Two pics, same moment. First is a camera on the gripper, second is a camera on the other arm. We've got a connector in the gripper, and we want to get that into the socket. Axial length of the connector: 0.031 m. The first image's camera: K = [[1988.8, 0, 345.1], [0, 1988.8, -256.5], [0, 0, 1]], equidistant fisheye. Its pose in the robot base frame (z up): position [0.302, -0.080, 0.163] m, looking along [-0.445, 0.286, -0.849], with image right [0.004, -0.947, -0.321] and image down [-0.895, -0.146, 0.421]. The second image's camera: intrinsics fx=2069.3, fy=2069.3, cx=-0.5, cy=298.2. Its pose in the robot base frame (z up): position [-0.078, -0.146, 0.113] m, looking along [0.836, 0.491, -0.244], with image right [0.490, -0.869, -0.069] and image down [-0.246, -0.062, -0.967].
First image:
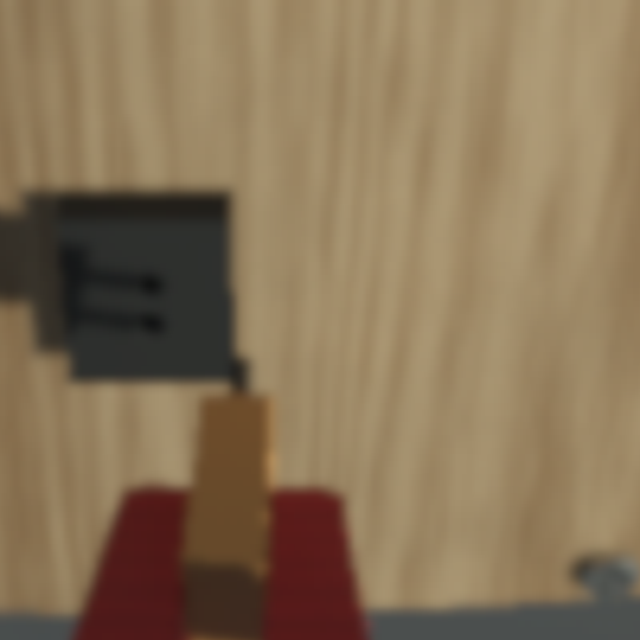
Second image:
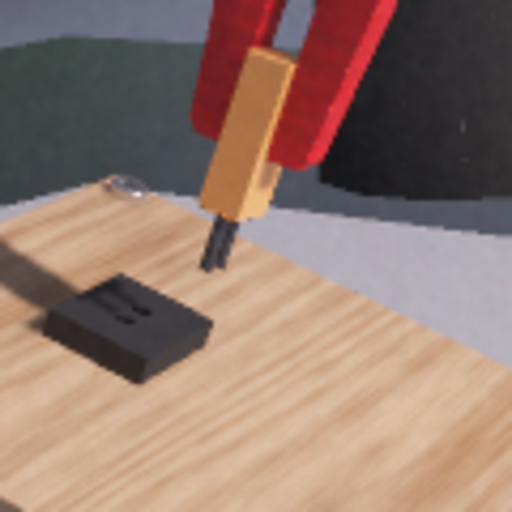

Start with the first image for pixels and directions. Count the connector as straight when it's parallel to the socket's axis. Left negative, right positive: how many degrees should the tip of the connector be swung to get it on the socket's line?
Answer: -4.0°

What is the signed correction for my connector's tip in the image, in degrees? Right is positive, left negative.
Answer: -4.0°

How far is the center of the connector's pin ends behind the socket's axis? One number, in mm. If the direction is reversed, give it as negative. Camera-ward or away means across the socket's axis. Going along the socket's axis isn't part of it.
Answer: -0.6

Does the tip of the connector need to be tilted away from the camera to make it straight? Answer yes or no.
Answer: no

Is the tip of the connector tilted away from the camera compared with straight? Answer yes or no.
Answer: yes
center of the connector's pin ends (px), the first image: (243, 388)
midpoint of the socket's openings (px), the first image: (148, 305)
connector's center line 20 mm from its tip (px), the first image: (232, 530)
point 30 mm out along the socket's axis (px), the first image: (144, 551)
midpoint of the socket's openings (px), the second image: (133, 314)
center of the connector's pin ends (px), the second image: (211, 269)
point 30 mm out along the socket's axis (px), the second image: (197, 122)
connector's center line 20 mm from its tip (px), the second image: (257, 132)
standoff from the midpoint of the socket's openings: 11.4 mm
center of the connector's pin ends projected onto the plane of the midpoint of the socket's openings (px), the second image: (186, 340)
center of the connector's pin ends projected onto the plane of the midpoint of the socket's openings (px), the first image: (240, 301)
